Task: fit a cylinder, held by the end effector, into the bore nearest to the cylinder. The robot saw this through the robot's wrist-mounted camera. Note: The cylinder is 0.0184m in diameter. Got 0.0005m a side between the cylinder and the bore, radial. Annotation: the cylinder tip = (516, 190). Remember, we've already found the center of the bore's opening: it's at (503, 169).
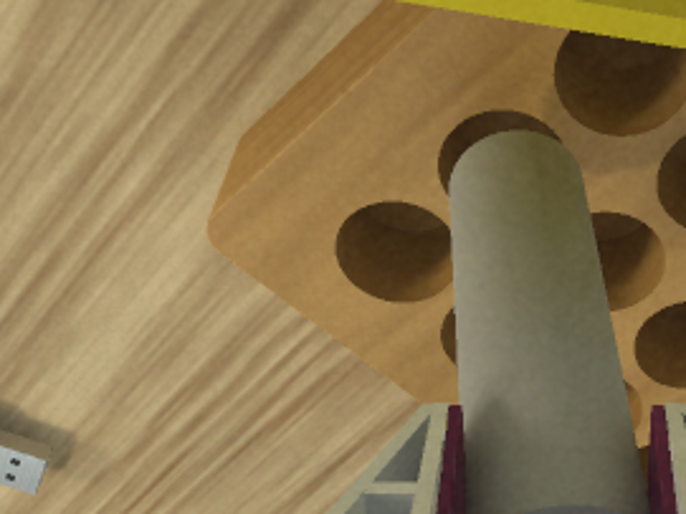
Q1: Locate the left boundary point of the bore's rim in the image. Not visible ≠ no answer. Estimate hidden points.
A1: (437, 165)

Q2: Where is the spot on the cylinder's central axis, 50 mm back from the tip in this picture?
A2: (549, 452)

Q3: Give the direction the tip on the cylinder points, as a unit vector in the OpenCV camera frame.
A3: [-0.09, -0.69, 0.71]

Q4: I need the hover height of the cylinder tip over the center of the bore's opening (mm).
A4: 12.8 mm

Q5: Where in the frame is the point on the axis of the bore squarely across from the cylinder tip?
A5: (500, 219)

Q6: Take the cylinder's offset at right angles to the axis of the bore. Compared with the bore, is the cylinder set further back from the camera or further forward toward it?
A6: Further forward

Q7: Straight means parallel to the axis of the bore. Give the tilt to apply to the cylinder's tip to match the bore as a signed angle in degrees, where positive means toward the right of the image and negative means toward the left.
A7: +5.4°

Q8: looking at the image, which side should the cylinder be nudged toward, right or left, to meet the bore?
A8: left

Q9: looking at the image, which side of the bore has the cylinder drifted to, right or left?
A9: right
